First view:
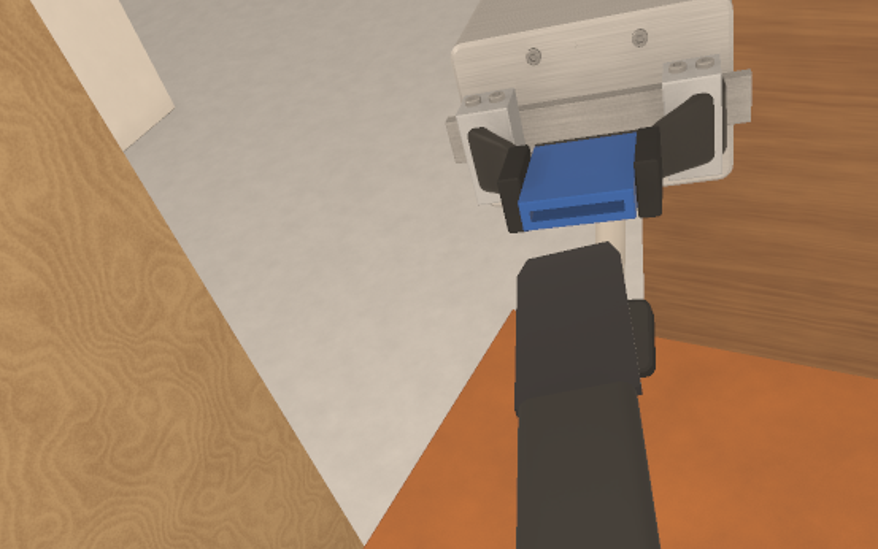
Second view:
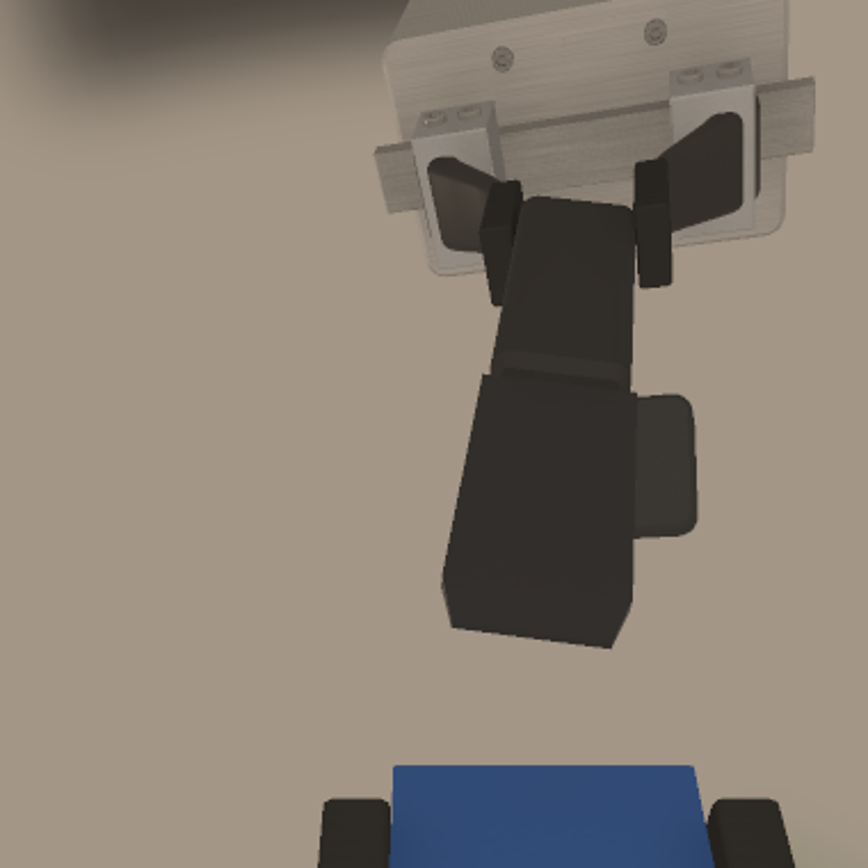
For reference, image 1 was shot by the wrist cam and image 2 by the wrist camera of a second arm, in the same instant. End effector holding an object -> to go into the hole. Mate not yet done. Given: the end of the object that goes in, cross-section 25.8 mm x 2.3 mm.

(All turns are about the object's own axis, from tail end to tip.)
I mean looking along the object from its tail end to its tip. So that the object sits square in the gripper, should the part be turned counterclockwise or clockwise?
Clockwise
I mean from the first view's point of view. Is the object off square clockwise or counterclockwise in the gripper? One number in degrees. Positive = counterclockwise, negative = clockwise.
+14.6
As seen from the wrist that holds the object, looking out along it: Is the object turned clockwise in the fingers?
No
